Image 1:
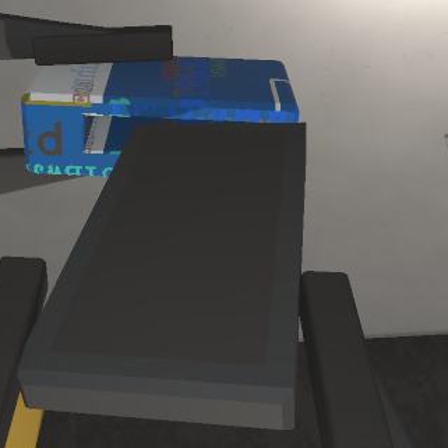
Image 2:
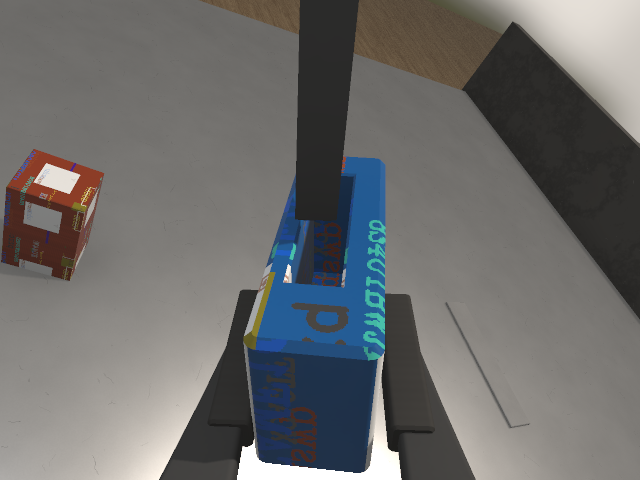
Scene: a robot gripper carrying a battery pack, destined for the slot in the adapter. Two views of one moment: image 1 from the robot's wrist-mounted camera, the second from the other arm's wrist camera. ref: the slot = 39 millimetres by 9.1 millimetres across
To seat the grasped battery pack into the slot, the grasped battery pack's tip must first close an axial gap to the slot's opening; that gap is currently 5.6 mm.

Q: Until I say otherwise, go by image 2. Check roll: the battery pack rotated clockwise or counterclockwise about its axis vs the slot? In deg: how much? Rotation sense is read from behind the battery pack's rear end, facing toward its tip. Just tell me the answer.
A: 8° counterclockwise
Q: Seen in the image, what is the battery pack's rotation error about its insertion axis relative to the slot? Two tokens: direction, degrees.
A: anticlockwise 8
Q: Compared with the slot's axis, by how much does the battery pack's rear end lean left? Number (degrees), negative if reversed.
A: -2
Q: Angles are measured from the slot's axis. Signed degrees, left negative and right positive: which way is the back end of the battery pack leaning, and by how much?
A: +2°
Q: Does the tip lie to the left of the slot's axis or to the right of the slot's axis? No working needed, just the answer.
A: Left
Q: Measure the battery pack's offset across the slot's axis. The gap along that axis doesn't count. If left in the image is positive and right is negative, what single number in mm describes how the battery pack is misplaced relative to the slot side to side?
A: +2 mm
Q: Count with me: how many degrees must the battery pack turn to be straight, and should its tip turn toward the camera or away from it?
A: 9 degrees, toward the camera.
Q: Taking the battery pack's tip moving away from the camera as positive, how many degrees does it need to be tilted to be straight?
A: -9°
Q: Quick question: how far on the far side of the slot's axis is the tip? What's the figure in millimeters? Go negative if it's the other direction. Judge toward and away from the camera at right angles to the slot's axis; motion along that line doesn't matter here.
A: 12
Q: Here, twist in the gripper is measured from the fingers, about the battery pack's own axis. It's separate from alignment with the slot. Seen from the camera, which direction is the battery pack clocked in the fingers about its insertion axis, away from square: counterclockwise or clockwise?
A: counterclockwise
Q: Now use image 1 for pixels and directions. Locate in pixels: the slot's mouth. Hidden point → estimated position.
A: (167, 137)
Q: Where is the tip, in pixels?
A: (220, 135)
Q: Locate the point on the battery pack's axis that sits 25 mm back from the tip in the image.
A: (204, 196)
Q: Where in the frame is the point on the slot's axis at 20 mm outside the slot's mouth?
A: (163, 179)
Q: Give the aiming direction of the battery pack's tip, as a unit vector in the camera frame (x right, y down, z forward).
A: [0.19, -0.52, 0.83]
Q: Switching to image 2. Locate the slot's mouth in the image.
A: (325, 219)
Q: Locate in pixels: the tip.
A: (314, 165)
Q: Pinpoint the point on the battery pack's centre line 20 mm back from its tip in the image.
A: (319, 75)
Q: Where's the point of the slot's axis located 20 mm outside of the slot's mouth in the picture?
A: (327, 122)
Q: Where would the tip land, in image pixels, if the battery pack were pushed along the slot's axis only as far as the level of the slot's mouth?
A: (314, 188)
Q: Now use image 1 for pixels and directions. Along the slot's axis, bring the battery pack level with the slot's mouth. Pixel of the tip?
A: (219, 124)
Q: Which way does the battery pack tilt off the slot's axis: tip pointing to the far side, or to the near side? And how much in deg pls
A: 3° to the near side
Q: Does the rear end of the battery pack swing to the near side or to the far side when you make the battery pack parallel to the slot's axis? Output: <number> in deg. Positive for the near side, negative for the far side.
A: 3
